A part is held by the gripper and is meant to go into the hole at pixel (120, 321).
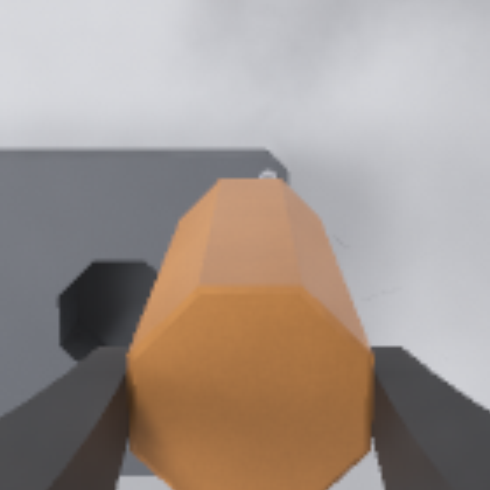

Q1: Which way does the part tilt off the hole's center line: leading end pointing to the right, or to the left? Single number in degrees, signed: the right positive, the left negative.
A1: +2
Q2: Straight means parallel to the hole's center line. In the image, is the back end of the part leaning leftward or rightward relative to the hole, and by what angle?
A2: Leftward, 2°
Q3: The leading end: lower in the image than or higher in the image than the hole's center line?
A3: higher
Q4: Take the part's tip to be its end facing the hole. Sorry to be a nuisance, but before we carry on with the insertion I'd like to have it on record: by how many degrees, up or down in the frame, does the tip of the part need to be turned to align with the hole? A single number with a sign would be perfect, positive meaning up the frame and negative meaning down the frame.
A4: -3°
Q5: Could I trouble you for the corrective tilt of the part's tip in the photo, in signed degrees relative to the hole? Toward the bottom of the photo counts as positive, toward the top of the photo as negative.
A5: +3°
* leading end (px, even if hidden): (250, 247)
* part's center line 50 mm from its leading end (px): (250, 302)
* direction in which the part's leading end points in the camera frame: [0.00, -0.26, 0.97]
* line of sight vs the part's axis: 11°
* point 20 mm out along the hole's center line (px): (113, 338)
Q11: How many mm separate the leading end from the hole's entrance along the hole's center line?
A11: Unclear when looking along the axis: probably 38 to 67 mm. A look from the side would help.
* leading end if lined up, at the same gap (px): (104, 360)
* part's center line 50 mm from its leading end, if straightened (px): (260, 286)
